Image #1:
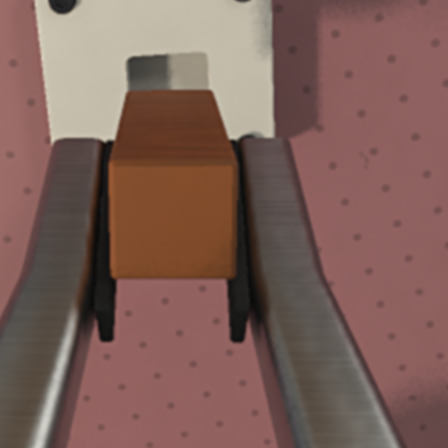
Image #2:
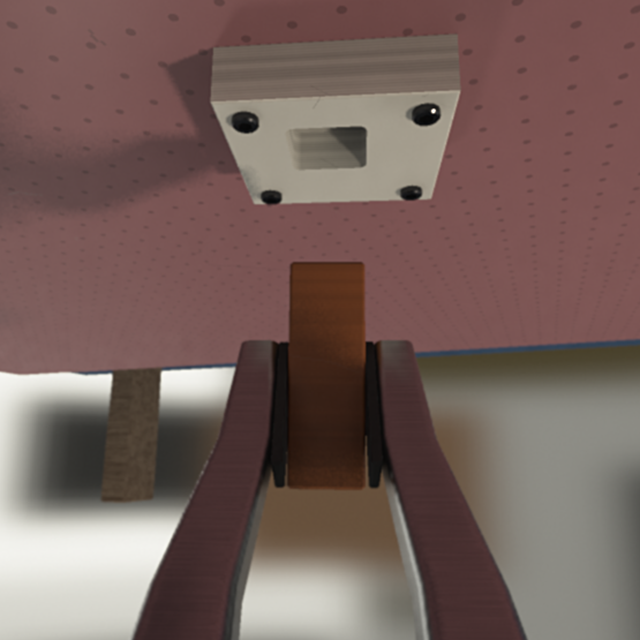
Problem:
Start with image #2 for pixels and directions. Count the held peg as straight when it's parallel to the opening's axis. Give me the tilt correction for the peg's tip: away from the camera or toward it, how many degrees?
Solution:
Away from the camera, 6°

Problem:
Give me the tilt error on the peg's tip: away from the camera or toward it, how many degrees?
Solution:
Toward the camera, 6°

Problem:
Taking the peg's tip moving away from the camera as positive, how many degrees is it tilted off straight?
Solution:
-6°

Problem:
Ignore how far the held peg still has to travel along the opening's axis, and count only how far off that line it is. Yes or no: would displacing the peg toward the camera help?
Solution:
Yes
